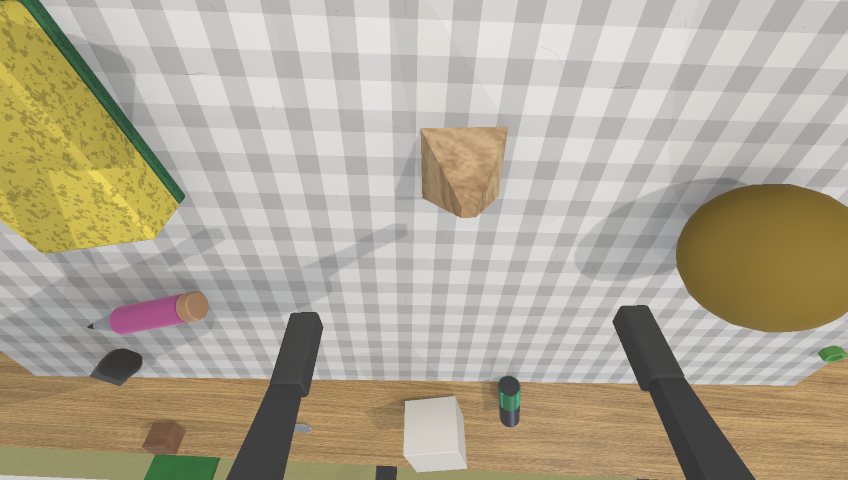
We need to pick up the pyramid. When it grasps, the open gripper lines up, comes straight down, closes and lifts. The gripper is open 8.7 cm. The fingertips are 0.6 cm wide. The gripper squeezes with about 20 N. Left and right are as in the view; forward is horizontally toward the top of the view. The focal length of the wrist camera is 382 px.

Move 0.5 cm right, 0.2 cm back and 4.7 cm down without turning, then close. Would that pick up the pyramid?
No

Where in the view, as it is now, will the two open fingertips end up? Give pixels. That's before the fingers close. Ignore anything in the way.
(357, 221) and (582, 215)

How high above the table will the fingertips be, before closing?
4.0 cm
